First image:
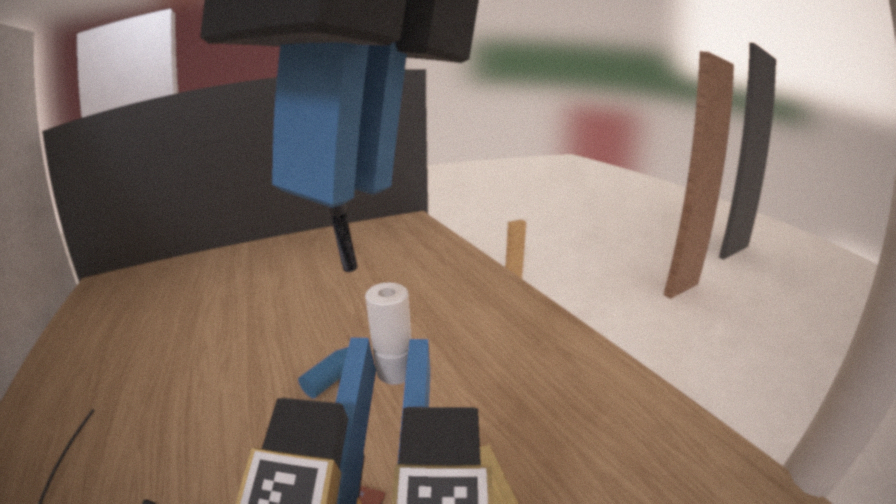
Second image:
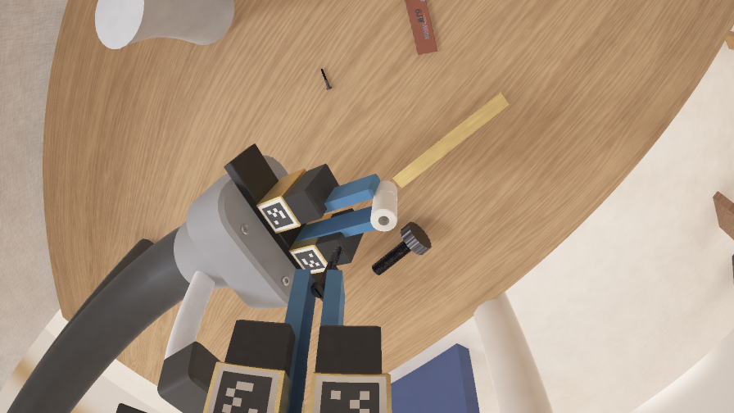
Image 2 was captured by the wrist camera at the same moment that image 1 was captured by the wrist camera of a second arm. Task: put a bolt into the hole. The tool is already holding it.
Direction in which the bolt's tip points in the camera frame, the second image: [0.22, -0.51, 0.83]
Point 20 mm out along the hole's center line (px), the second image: (381, 252)
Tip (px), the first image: (350, 268)

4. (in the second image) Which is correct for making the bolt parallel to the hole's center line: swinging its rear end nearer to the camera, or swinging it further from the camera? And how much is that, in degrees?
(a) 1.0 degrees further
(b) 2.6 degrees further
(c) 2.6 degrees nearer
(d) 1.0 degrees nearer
c

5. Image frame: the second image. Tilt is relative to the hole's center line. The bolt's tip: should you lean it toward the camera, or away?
away

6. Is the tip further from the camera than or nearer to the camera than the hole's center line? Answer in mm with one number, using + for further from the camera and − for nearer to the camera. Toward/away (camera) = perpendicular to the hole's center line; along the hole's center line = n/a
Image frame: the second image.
6
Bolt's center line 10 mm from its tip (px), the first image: (340, 222)
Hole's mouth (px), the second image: (383, 220)
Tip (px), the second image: (339, 249)
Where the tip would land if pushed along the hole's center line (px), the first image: (359, 329)
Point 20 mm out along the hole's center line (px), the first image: (380, 213)

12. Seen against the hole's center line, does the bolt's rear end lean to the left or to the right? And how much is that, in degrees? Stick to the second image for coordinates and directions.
Left, 8.2 degrees

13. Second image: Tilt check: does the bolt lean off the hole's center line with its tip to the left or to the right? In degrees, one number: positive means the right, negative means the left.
8.2
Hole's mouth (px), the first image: (386, 292)
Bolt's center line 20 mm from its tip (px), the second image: (320, 288)
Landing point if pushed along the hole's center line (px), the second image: (344, 227)

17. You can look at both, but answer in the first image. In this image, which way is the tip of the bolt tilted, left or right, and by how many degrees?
Right, 4.4 degrees

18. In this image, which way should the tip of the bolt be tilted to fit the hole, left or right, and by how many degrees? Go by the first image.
Left, 4.4 degrees
